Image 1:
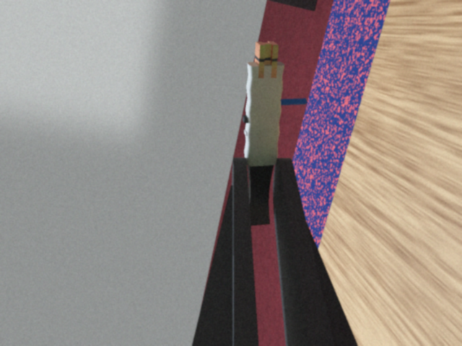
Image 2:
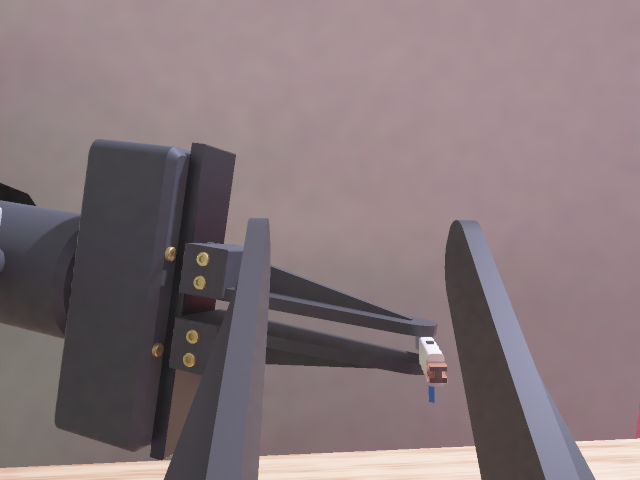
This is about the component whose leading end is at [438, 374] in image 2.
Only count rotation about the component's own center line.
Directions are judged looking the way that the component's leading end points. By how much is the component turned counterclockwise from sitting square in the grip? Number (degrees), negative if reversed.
-9.0
